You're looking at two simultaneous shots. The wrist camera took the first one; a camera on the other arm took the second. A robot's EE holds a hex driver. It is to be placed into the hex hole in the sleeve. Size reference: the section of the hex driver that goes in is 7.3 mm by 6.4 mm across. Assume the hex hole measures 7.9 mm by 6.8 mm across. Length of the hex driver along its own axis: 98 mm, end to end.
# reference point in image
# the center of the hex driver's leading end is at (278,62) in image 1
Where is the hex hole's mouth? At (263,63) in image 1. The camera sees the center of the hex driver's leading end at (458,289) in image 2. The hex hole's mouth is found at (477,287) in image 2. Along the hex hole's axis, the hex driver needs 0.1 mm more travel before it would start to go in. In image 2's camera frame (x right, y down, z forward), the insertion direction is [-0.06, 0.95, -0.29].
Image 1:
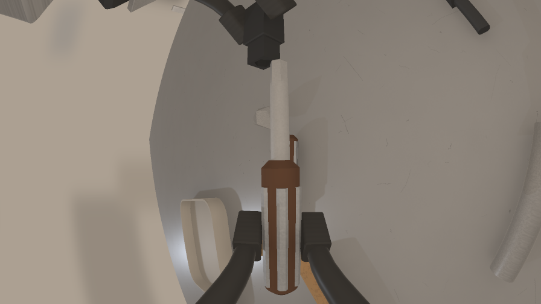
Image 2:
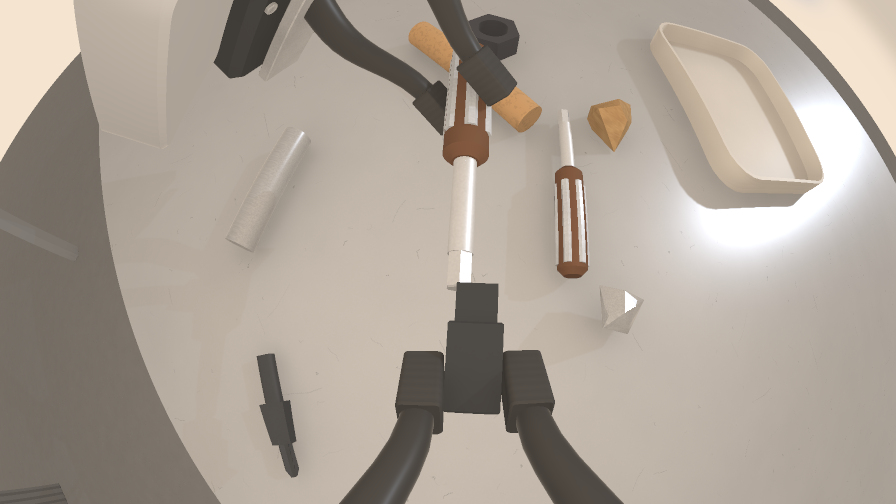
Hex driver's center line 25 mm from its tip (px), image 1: (279,120)
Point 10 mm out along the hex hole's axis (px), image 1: (263,84)
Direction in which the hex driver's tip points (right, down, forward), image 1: [-0.02, -1.00, 0.00]
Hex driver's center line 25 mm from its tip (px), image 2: (462,206)
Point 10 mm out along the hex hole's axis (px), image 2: (479,251)
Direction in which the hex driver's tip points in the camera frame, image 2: [-0.06, 0.95, -0.29]
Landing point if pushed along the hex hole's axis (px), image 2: (458,289)
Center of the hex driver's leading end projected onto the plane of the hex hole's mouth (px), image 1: (278,61)

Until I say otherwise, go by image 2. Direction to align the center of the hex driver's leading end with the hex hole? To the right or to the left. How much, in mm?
5.1 mm right

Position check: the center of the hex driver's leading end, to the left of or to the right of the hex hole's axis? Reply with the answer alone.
Left

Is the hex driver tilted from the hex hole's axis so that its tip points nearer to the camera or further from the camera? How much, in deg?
0°

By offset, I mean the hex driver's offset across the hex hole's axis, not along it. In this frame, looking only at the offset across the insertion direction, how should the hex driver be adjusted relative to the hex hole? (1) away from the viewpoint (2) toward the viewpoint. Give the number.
2

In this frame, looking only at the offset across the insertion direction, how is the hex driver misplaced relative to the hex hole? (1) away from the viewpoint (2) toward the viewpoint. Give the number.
1
